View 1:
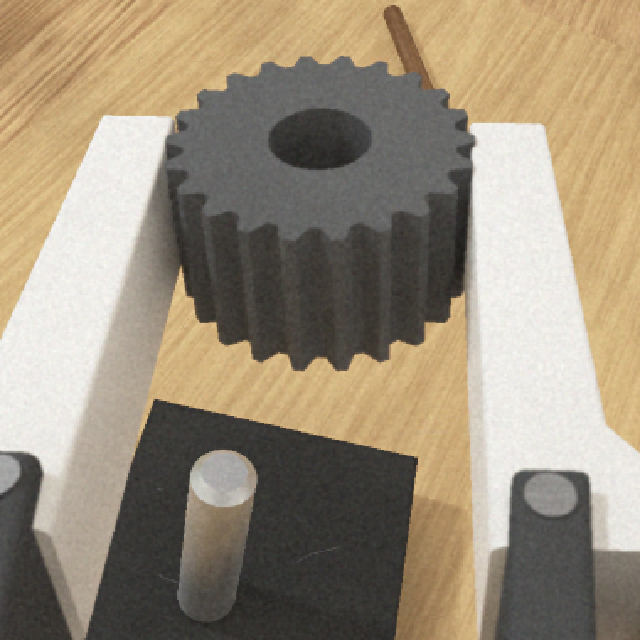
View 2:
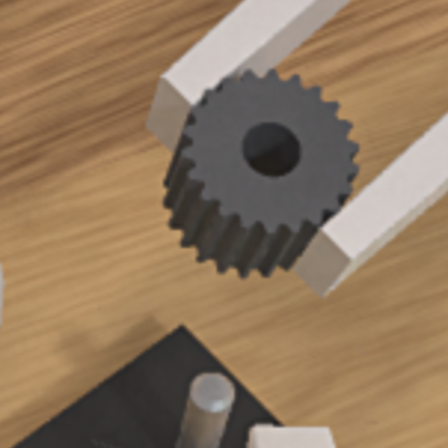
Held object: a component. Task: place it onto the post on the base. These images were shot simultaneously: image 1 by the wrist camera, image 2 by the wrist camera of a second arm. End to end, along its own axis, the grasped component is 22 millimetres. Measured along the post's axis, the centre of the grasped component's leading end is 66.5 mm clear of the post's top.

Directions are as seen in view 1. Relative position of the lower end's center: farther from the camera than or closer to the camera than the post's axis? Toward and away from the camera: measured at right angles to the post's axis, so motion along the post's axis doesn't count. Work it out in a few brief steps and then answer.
View 1: lower end at (325, 266), post at (224, 472)
View 2: lower end at (244, 201), post at (213, 388)
Let g be the gap along the axis, d the offset away from view 1's camera, and s the offset to the right in view 1
s ≈ 10.2 mm
In view 1 it looks 29.7 mm out along the axis: 0.55 g + 0.84 d - 0.04 s = 29.7
In view 2 it looks 43.6 mm out along the axis: 0.51 g - 0.75 d + 0.43 s = 43.6
Solving: g = 66.0 mm, d = -7.4 mm
Final answer: closer
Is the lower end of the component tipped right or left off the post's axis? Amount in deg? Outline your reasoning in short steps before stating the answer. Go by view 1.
Lower end at (325, 266)
20 mm back along its center line: (320, 151)
If it were straight, that would be at (347, 158)
The difference has a component of 27.9 px left
At about 7.82 px/mm, that's 27.9 / 7.82 = 3.6 mm
Its upper end leans asin(3.6 / 20) = 10° that way, so its lower end points right
Final answer: 10° right
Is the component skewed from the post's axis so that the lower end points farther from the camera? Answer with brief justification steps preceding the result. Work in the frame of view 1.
If it were straight, the component would be seen about 44° from end-on
It's seen about 47° from end-on
Its upper end leans 47 - 44 = 3° farther from the camera, so its lower end points closer to the camera
Final answer: no
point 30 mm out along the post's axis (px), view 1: (238, 372)
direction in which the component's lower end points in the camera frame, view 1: [0.01, 0.75, 0.66]
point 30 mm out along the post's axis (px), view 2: (229, 331)
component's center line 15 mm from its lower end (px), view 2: (262, 167)
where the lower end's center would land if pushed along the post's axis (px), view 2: (206, 350)
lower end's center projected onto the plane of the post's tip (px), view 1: (272, 515)
